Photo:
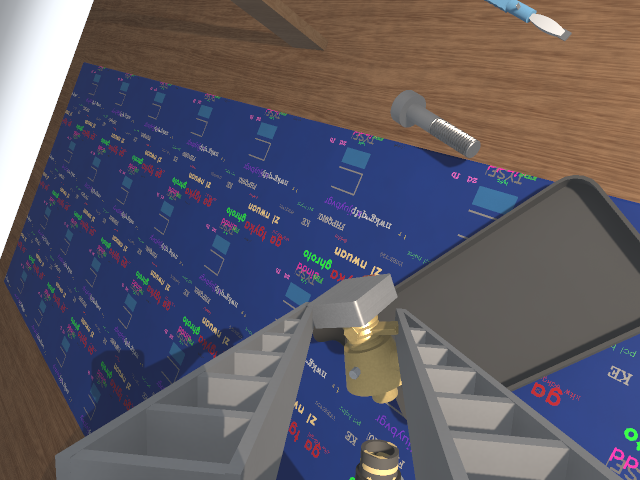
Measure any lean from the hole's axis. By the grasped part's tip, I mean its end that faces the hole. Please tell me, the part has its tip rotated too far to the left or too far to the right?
Too far to the right.

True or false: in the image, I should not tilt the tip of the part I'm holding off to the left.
False

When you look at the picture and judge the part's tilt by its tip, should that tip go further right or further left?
The tip should go further left.

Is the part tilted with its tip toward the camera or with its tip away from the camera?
It's tilted 9° with its tip away from the camera.

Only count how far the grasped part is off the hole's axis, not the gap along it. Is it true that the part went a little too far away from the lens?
No

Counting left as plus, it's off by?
-1 mm

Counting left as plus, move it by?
1 mm
